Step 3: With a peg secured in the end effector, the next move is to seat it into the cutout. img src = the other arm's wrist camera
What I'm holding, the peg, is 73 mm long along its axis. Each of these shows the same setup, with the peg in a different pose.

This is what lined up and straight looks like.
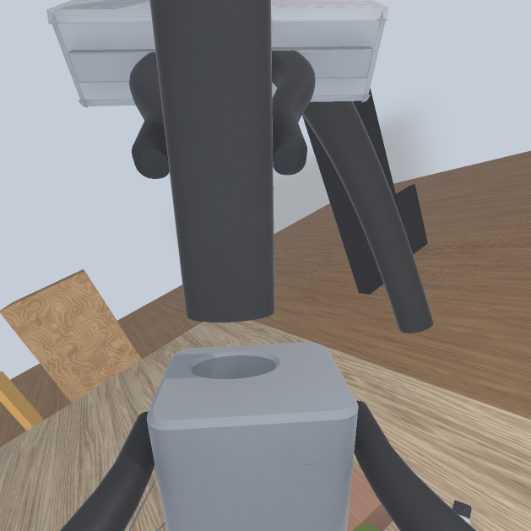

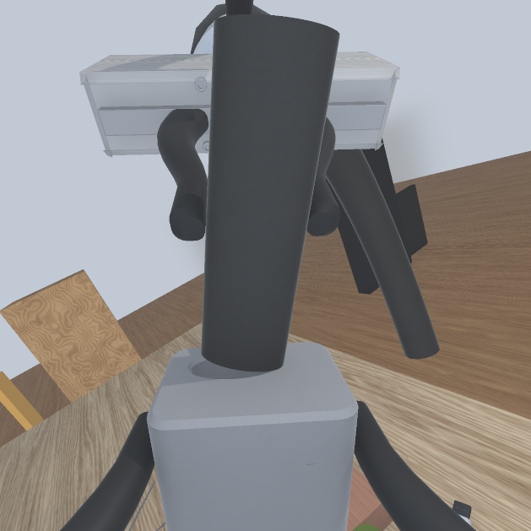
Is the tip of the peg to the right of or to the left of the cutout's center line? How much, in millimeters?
2.4 mm right
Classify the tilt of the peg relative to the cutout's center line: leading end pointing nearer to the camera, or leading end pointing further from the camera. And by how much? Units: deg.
6 degrees further
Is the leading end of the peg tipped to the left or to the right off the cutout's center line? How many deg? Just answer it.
7 degrees left
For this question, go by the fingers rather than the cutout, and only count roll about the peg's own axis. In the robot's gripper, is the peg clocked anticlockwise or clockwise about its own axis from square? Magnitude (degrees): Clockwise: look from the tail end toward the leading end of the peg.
10 degrees clockwise
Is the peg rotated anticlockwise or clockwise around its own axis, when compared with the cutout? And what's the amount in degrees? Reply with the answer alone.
9 degrees clockwise
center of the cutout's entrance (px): [233, 363]
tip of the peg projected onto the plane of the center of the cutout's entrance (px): [242, 363]

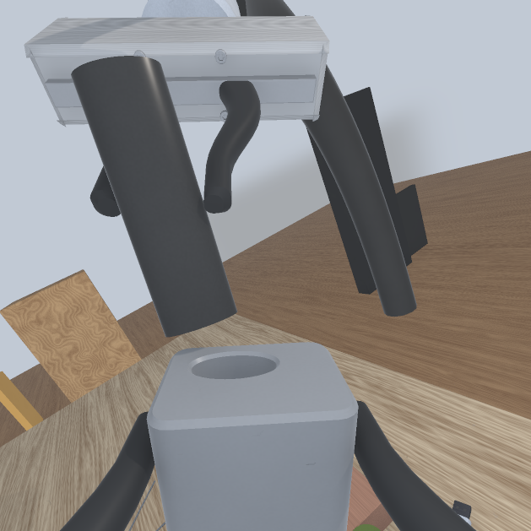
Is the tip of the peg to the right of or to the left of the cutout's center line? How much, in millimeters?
8.2 mm left
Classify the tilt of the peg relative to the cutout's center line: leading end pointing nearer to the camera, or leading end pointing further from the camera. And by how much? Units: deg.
10 degrees nearer
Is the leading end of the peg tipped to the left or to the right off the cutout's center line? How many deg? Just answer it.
13 degrees right
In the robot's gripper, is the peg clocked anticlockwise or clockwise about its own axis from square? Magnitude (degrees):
17 degrees anticlockwise
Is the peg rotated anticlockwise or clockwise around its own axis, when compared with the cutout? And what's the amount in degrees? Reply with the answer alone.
18 degrees anticlockwise
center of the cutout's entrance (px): [233, 363]
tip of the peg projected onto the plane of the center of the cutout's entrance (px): [204, 344]

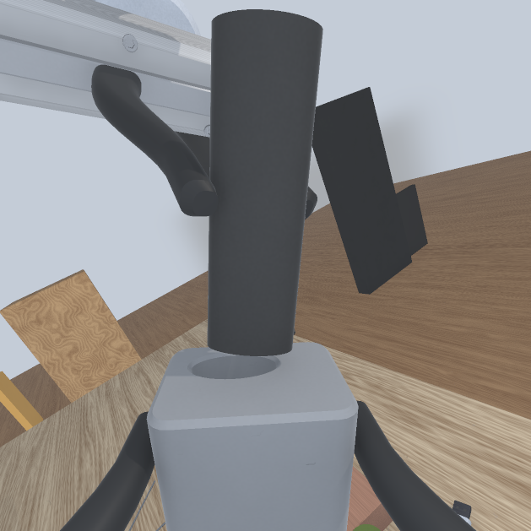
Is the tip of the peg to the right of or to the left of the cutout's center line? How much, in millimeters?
4.7 mm right
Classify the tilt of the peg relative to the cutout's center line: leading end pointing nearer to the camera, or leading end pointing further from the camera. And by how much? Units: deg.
3 degrees nearer
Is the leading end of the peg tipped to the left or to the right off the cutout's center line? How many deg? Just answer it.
5 degrees left
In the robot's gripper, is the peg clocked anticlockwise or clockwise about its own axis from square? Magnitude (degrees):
28 degrees clockwise
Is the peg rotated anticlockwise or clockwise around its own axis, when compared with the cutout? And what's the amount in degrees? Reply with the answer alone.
3 degrees clockwise
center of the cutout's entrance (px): [233, 363]
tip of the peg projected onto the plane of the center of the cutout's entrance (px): [250, 363]
